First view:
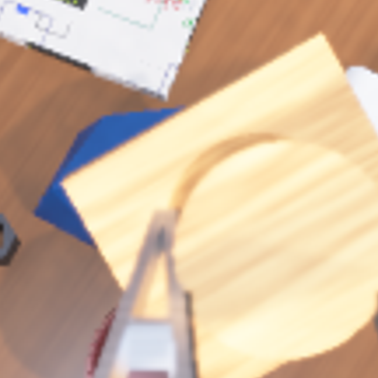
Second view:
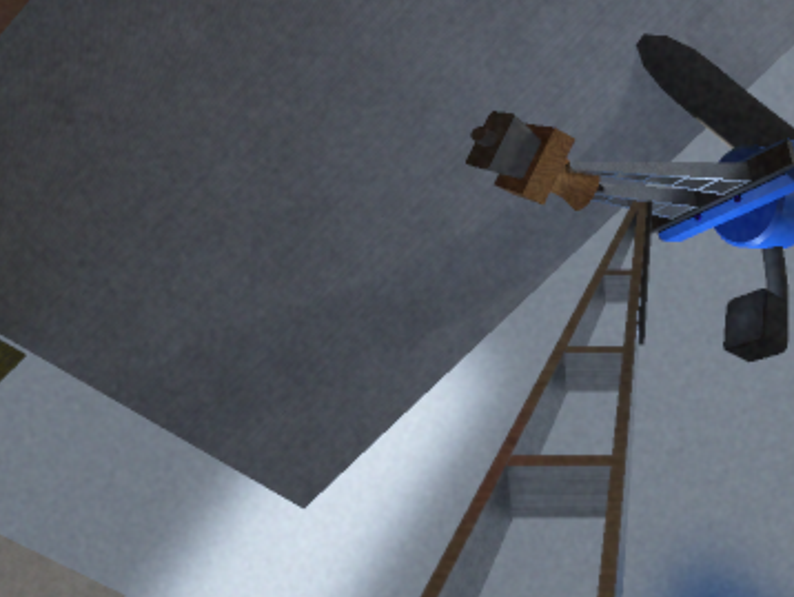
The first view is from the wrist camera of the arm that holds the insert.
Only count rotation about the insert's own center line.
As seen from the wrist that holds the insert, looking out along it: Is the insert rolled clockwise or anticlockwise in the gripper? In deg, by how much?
30° anticlockwise
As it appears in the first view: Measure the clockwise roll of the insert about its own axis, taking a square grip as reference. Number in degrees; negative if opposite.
-30
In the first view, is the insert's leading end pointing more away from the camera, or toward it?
Away
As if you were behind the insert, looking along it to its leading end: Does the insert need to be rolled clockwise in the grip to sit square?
Yes
